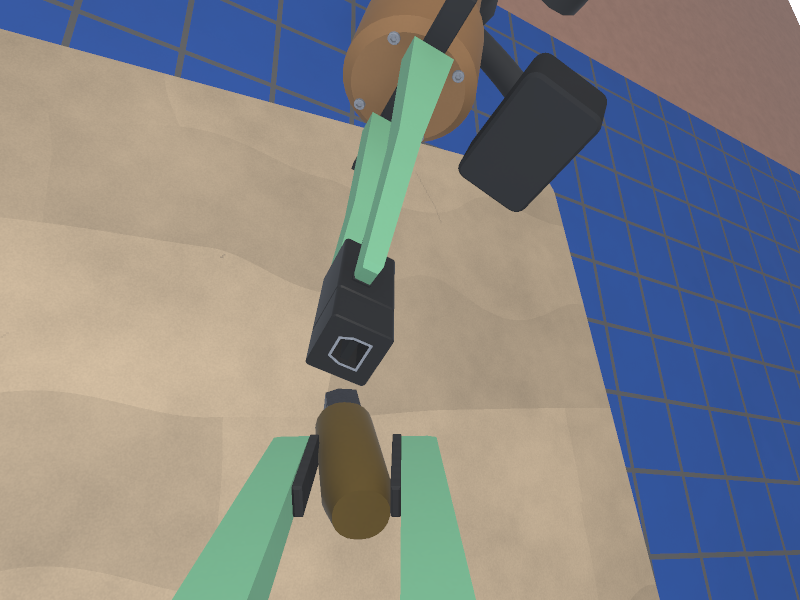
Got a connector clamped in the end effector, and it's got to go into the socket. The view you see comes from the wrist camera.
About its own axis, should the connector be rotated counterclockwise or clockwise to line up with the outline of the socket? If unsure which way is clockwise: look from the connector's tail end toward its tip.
clockwise
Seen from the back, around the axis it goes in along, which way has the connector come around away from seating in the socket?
Counterclockwise
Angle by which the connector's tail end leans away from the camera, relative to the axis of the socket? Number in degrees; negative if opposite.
-20
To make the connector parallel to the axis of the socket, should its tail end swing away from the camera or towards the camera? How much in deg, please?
20° away
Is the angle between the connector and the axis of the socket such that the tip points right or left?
left
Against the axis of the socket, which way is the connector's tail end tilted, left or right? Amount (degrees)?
8° right
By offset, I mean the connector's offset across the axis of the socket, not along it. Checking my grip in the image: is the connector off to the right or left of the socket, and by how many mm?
Left, 0.8 mm
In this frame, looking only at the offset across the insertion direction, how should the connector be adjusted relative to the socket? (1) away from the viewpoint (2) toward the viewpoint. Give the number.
2
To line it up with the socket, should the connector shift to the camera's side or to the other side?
the camera's side
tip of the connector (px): (339, 403)
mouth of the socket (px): (349, 352)
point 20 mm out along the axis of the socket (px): (342, 407)
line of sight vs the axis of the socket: 38°
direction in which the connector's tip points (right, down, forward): [-0.18, -0.24, 0.95]
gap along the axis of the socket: 13.2 mm
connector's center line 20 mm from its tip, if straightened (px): (330, 469)
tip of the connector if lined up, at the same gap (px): (344, 386)
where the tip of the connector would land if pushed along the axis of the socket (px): (343, 368)
